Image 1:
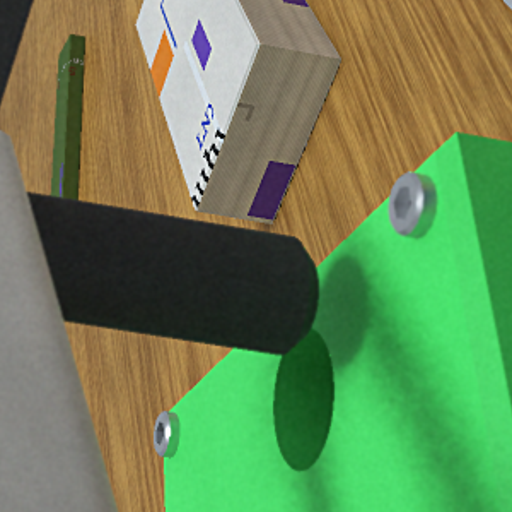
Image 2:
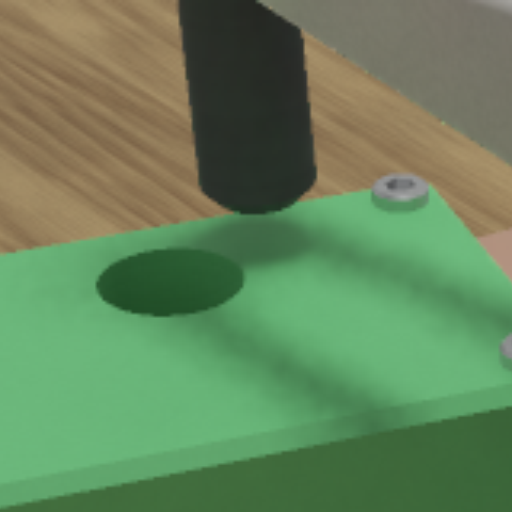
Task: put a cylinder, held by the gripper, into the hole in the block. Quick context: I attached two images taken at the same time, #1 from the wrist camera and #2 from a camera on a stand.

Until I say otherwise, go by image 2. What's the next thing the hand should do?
Tilt the cylinder's tail end 2° right, pivoting on its tip. Move the cylinder 10.1 mm left and 8.9 mm closer to the camera. Then slide it straight in.
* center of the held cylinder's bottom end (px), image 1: (302, 298)
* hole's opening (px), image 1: (302, 398)
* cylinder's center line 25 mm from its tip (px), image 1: (72, 260)
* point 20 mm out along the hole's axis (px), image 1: (130, 372)
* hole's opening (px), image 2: (170, 281)
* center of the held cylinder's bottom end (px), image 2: (260, 196)
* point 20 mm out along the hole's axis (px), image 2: (155, 104)
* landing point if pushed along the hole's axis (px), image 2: (262, 238)
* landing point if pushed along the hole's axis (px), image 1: (345, 304)
